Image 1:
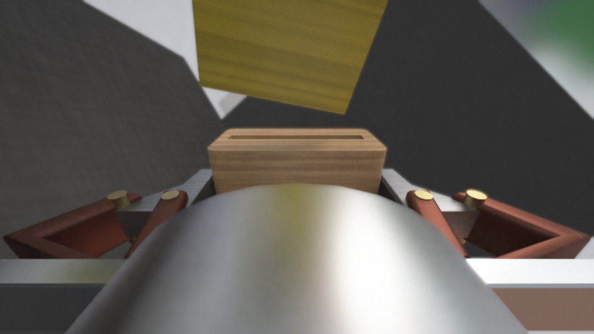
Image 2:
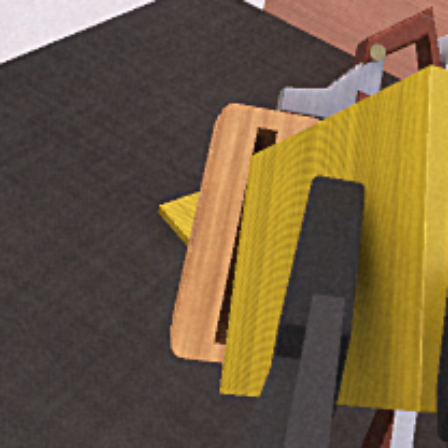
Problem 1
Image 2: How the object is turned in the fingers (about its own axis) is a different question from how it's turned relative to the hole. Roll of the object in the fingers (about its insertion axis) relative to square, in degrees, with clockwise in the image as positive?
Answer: -6.4°
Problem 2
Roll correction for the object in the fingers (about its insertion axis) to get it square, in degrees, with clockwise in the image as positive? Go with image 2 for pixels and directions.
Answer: 6.4°
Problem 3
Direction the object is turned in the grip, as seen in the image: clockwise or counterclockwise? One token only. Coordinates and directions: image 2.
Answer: counterclockwise
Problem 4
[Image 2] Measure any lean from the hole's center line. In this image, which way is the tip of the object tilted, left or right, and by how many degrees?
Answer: Left, 16.4 degrees
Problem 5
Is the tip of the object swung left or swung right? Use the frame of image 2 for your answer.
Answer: It's swung left.
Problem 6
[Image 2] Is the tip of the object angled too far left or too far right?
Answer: Too far left
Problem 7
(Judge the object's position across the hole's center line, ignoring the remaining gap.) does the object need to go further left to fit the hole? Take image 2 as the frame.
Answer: no
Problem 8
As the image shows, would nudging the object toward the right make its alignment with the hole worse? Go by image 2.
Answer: No
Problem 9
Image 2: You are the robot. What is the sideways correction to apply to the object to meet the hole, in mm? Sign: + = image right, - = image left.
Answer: +1.1 mm
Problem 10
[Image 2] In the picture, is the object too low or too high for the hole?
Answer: It's too low in the picture.
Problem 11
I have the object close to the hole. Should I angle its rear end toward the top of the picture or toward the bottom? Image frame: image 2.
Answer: Bottom
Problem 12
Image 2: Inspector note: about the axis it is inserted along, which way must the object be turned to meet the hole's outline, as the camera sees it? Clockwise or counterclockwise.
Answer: clockwise
